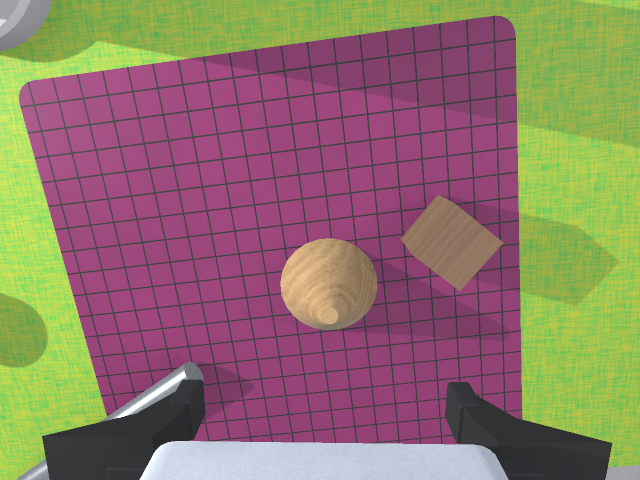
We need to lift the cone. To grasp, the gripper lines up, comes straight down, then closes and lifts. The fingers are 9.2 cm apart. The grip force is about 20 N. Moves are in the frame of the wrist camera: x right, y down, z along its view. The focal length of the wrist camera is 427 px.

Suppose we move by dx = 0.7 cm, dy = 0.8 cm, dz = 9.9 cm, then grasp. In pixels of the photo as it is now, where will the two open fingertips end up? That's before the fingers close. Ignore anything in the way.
[259, 350] and [409, 351]

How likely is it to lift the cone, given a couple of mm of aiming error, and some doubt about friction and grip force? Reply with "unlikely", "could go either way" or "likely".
unlikely

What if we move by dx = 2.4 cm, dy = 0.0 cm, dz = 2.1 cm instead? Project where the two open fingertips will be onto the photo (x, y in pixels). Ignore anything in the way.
[272, 379] and [486, 381]

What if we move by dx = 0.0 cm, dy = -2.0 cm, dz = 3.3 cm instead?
[223, 328] and [424, 329]

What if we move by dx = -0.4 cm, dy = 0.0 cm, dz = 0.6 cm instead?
[198, 391] and [430, 394]

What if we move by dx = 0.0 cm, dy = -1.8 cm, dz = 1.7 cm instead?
[215, 340] and [434, 342]
